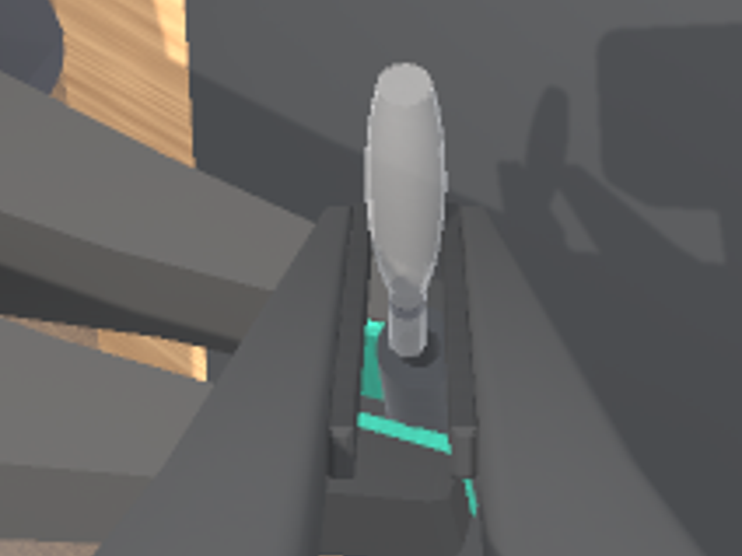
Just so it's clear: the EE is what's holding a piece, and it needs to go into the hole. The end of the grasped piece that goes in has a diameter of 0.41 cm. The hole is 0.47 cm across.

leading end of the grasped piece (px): (407, 344)
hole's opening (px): (419, 346)
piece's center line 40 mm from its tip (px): (405, 126)
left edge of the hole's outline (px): (398, 349)
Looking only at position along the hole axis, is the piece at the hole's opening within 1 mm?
yes
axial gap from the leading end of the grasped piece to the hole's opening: 0.2 mm
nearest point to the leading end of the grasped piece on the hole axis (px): (419, 345)
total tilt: 3°
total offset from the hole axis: 1.3 mm
